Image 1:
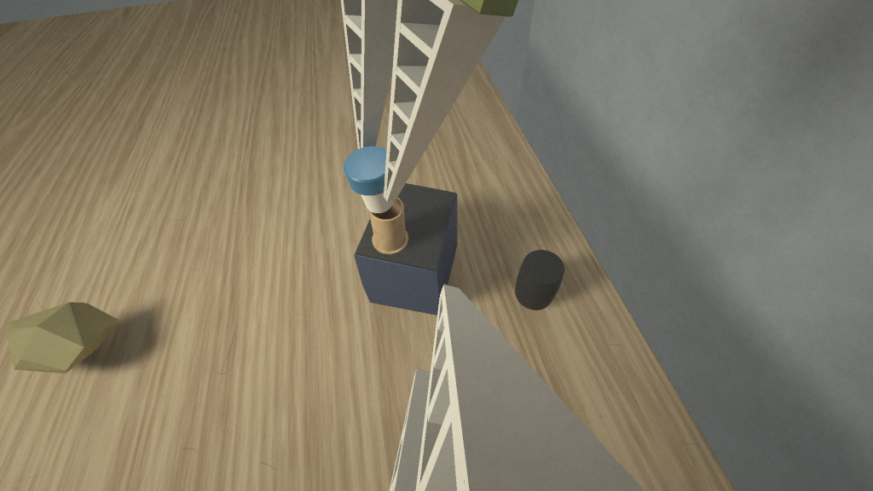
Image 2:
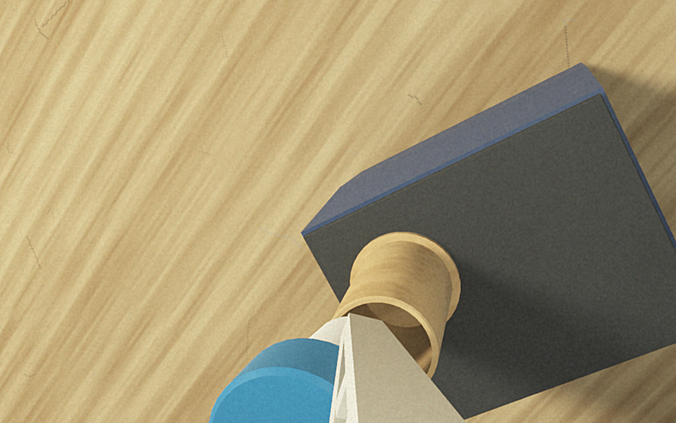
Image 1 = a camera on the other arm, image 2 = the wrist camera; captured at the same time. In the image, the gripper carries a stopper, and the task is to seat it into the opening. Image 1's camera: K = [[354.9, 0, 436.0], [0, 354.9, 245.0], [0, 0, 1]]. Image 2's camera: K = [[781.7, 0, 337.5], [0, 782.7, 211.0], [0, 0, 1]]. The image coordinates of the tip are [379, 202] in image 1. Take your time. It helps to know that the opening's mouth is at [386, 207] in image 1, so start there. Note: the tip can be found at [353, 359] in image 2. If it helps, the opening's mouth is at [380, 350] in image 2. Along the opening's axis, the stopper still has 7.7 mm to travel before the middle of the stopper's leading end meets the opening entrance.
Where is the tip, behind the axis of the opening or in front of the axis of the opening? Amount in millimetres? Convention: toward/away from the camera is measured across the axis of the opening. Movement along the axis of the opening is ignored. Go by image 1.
1.6 mm in front

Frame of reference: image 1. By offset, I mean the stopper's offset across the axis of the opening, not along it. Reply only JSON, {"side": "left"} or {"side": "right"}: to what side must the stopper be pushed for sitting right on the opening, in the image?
{"side": "right"}

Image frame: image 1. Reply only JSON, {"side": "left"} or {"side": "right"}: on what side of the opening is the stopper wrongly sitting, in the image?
{"side": "left"}

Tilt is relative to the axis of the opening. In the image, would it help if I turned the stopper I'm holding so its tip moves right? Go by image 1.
No

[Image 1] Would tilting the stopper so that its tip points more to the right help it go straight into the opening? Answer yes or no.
no

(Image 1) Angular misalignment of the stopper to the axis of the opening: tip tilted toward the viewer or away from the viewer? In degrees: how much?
2° away

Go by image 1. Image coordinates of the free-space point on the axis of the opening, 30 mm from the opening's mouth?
[382, 176]

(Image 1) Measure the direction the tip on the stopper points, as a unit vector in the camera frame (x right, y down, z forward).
[0.05, 0.54, 0.84]

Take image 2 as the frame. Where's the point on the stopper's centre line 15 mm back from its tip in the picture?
[331, 392]

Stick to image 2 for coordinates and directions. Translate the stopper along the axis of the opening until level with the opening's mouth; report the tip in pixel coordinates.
[360, 342]

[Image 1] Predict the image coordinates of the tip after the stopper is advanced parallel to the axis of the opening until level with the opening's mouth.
[380, 209]
